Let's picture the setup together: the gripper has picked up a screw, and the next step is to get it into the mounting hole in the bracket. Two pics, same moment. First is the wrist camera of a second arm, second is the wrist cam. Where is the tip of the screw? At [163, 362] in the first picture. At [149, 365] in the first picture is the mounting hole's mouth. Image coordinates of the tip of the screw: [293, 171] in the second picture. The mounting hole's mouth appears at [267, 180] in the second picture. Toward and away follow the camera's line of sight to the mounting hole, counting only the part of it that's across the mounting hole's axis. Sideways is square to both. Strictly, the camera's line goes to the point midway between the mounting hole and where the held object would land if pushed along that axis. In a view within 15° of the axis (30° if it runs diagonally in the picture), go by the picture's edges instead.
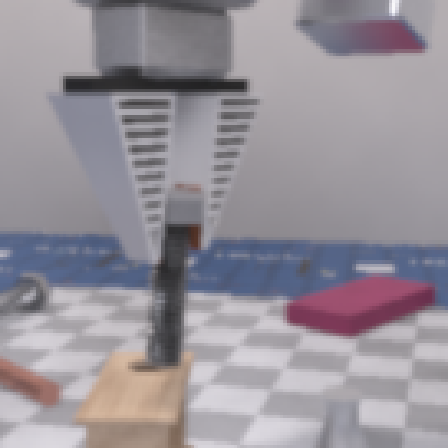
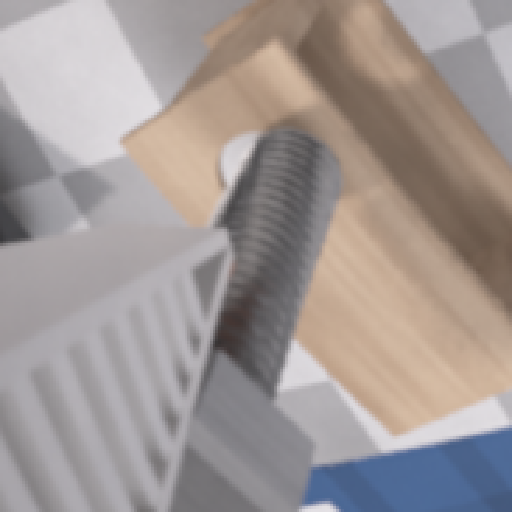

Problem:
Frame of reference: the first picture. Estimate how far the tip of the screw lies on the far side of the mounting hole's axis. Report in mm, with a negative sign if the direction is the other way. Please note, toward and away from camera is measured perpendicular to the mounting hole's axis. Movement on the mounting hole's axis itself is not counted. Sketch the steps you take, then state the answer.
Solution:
The first picture: leading end at [163, 362], mounting hole at [149, 365]
The second picture: leading end at [293, 171], mounting hole at [267, 180]
Let g be the gap along the axis, d the offset away from the first picture's camera, and s the offset to the right in the first picture
s ≈ 5.7 mm
In the first picture it looks 1.1 mm out along the axis: 0.95 g + 0.32 d = 1.1
In the second picture it looks 2.8 mm across the axis (right is positive): -0.95 d + 0.33 s = 2.8
Solving: g = 1.5 mm, d = -1.0 mm
So: -1.0
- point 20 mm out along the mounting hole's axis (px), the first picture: [148, 317]
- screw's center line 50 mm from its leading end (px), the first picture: [170, 240]
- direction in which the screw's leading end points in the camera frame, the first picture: [-0.07, 0.99, 0.13]
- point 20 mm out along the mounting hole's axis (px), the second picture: [230, 255]
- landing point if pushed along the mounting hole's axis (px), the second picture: [295, 166]
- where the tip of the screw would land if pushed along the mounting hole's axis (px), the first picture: [163, 366]
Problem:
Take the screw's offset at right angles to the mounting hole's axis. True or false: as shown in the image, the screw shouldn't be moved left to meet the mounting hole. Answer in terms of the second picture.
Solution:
False
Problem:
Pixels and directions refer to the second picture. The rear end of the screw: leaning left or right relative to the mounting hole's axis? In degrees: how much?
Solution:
right, 1°
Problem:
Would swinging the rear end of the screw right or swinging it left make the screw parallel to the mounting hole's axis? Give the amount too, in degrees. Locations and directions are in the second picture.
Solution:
left, 1°
